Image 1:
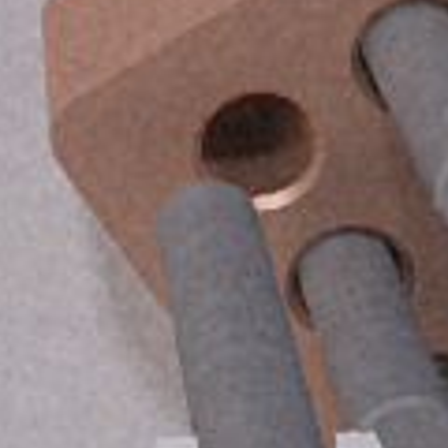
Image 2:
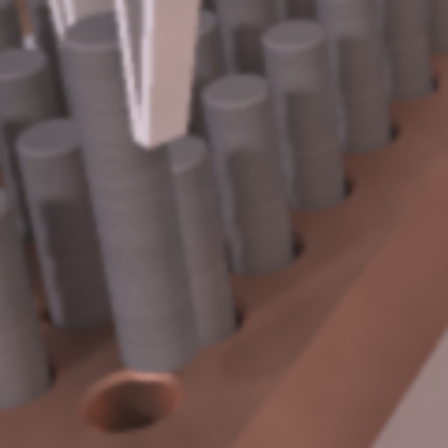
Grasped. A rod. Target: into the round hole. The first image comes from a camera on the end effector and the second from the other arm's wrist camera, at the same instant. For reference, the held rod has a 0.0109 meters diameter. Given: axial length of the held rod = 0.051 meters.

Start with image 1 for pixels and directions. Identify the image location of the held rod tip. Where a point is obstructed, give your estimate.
[207, 222]
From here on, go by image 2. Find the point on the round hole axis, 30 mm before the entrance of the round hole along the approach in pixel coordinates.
[97, 224]
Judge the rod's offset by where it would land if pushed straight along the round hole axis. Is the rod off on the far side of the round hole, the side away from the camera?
No
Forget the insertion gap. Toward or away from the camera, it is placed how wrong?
Too much toward the camera
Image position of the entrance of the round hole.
[130, 399]
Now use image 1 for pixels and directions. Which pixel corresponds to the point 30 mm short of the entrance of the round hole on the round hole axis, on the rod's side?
[305, 296]
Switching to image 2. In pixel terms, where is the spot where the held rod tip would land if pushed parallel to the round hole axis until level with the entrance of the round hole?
[172, 413]
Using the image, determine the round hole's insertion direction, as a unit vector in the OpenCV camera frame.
[0.03, 0.89, 0.45]
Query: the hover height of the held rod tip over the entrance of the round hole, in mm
10.3
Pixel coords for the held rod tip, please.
[162, 354]
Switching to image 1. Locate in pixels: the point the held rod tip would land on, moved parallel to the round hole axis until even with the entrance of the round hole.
[196, 176]
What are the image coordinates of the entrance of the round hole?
[259, 149]
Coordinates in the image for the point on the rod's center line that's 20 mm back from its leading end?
[231, 328]
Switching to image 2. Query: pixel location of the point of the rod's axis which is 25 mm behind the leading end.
[135, 203]
